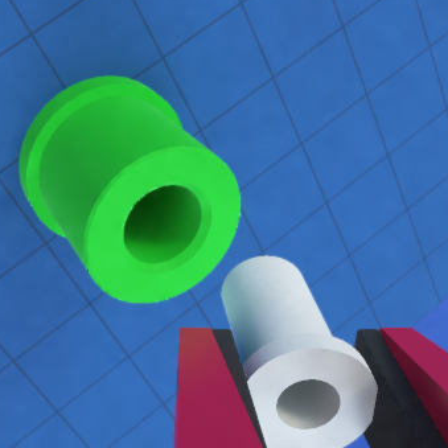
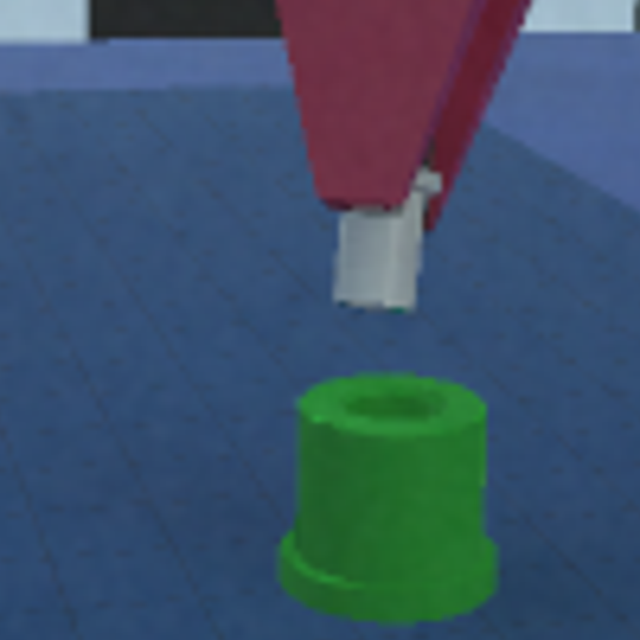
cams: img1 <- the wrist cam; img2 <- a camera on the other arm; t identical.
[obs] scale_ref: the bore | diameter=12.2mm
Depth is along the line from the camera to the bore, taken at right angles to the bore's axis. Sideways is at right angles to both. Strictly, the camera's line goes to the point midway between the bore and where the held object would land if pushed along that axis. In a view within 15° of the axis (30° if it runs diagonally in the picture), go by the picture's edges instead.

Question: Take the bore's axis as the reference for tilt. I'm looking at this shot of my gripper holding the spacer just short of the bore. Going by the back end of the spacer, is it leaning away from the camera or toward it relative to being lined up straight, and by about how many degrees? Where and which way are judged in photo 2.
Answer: Away from the camera, 21°
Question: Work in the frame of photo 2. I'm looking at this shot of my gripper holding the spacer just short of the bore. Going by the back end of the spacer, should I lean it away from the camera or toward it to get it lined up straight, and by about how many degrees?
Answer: Toward the camera, 21°
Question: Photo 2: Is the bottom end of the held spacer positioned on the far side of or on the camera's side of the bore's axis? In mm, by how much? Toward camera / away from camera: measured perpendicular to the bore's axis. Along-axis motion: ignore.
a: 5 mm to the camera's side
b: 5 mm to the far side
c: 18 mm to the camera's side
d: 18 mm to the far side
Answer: a
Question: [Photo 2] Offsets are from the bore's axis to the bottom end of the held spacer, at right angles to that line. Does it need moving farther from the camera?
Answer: Yes.
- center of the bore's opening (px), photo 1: (166, 228)
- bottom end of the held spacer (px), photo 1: (262, 291)
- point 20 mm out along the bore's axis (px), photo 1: (252, 323)
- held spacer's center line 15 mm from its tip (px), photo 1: (301, 388)
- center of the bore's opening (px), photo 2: (393, 402)
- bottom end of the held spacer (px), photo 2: (372, 307)
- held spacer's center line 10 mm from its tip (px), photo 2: (381, 227)
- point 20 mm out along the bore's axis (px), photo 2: (397, 250)
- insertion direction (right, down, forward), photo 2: [-0.03, 0.97, 0.22]
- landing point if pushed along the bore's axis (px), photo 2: (369, 415)
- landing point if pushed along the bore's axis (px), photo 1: (203, 231)
